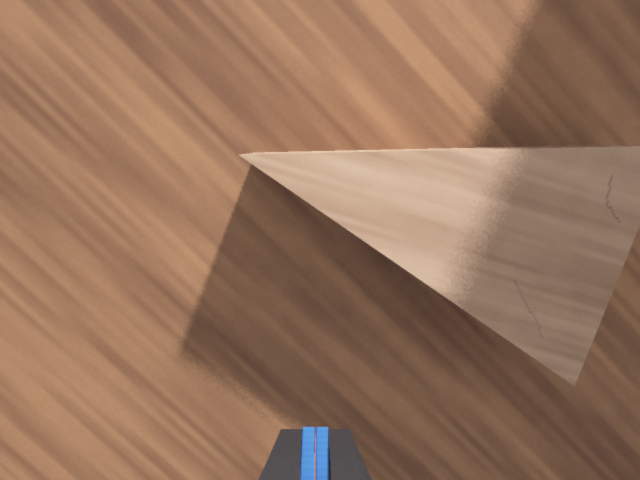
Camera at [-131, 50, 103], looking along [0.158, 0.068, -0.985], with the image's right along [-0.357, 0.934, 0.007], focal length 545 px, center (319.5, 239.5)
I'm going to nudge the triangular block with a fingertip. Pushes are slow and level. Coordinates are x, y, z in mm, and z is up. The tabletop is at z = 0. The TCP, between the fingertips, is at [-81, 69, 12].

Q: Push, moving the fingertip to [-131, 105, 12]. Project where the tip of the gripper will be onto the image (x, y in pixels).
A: [610, 264]

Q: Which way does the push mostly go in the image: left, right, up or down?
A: right

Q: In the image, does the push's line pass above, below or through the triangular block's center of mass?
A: Below it

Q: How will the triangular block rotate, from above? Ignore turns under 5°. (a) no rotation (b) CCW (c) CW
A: b
